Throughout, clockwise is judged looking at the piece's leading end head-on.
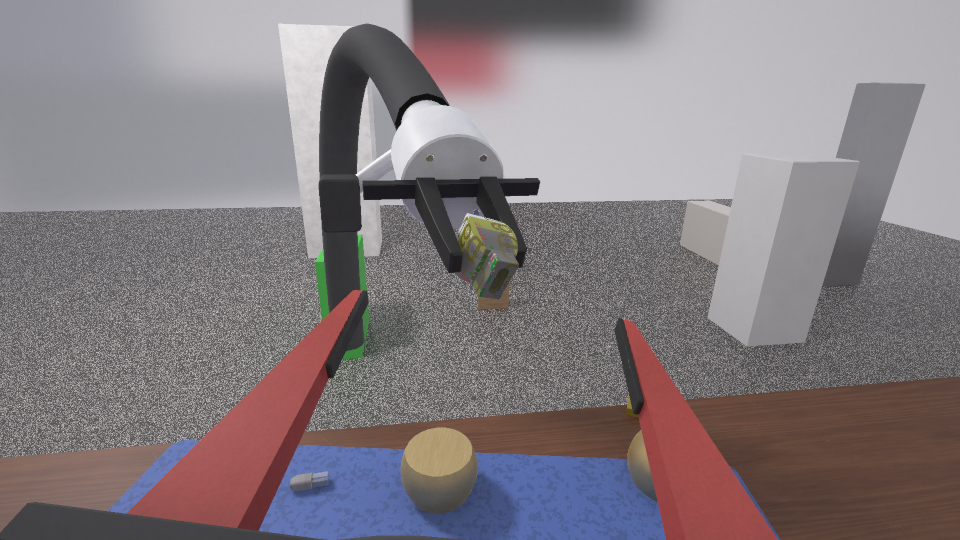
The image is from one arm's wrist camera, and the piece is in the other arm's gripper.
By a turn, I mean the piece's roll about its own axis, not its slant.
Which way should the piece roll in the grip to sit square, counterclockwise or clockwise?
Counterclockwise

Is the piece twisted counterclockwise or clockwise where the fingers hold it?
Clockwise
